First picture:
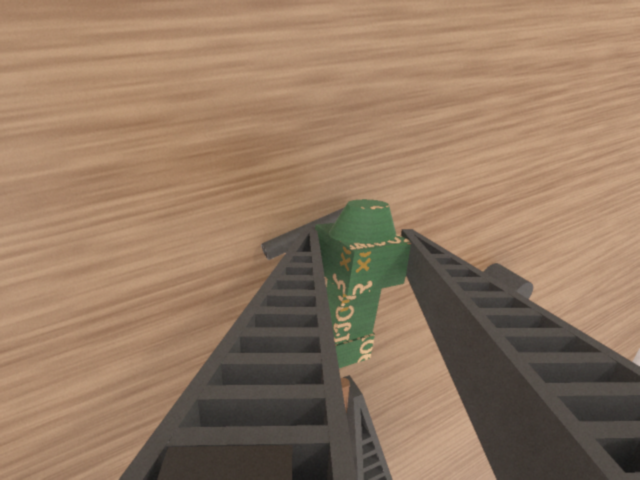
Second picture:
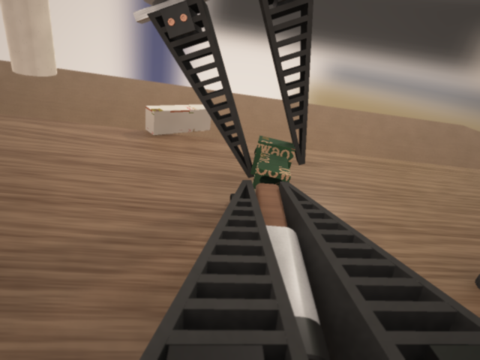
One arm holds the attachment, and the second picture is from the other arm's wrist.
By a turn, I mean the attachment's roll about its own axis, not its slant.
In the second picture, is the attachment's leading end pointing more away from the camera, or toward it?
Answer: toward
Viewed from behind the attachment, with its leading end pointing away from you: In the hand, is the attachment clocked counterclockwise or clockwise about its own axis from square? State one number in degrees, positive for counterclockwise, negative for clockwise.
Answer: +28
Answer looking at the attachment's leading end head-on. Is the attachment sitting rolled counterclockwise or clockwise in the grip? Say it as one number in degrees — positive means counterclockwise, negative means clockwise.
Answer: -28
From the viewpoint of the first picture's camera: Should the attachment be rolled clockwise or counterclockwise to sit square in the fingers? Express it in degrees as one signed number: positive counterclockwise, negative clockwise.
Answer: -28
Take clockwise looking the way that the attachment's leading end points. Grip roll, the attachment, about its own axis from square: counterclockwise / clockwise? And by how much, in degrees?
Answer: 28 deg counterclockwise
